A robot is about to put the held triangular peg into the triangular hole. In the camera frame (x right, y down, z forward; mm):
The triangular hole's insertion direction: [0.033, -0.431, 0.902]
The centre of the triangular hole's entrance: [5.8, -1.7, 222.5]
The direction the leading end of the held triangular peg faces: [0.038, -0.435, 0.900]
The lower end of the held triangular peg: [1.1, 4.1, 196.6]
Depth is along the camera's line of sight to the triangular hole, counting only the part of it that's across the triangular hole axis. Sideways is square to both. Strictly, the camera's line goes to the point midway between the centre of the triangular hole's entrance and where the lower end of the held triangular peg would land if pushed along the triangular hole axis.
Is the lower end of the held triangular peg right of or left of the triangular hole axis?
Left
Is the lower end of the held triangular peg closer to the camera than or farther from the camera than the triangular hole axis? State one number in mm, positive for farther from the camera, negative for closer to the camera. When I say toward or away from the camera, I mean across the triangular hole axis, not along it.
-6
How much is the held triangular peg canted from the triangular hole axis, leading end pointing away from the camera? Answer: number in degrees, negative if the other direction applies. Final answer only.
0
